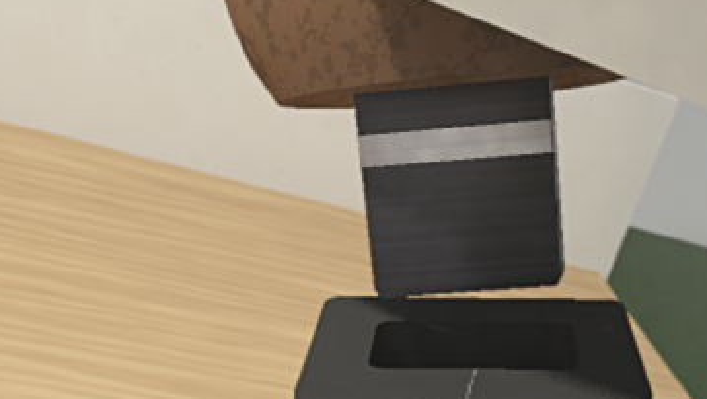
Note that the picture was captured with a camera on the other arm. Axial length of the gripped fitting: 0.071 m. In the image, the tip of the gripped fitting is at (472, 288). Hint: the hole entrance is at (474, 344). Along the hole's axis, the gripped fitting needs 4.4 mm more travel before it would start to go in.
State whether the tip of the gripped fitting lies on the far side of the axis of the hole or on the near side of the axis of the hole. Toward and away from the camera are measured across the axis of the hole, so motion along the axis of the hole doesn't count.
far side

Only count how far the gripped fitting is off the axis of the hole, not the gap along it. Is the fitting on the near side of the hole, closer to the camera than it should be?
No

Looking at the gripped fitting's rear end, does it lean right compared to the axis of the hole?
no

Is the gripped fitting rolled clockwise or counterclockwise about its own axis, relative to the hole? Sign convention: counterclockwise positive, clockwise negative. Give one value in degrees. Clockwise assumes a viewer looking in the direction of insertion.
-7.2

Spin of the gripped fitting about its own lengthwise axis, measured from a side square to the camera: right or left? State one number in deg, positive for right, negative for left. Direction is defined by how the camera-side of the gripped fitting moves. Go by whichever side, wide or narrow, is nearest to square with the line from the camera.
-8.7

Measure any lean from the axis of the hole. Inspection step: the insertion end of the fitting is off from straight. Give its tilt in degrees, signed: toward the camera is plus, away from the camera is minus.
19.5°

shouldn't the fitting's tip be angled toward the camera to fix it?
no

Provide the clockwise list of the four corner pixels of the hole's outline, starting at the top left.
(377, 321), (572, 322), (581, 369), (366, 368)

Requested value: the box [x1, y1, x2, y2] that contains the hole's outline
[366, 321, 581, 369]

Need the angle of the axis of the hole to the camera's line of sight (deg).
62.1

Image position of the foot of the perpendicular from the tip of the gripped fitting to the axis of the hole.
(475, 298)

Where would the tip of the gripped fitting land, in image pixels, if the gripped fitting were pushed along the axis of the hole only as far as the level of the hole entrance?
(472, 334)
